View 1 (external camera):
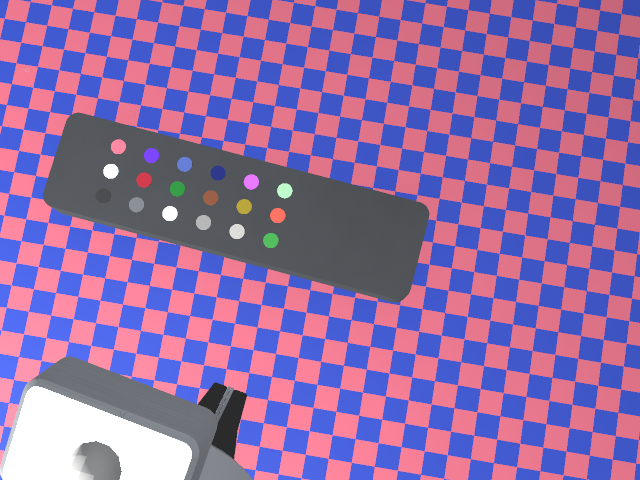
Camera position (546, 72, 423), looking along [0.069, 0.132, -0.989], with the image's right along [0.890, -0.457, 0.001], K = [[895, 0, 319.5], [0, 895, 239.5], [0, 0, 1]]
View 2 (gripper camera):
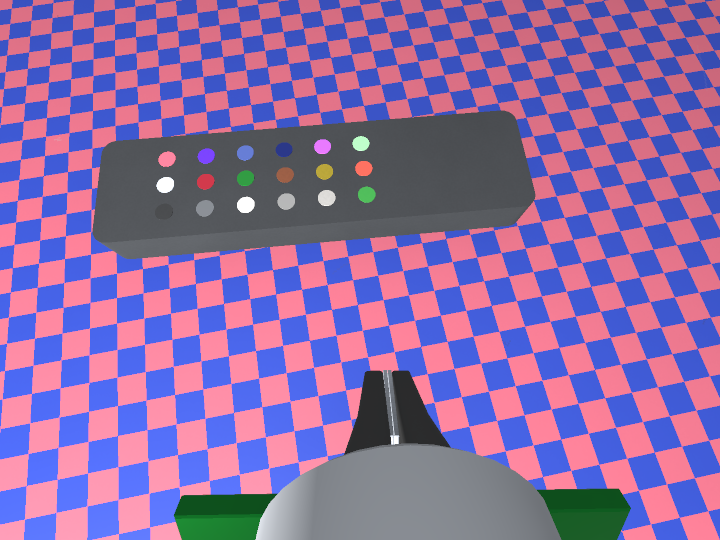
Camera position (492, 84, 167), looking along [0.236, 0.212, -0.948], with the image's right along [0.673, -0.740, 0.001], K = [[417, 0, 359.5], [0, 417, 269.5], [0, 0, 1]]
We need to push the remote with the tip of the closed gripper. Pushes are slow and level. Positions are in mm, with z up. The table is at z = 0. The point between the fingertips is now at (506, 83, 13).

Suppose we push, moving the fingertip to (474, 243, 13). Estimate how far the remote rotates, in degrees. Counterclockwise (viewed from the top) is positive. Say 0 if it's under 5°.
-12

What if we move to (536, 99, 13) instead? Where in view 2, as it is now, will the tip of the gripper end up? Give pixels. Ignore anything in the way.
(407, 290)
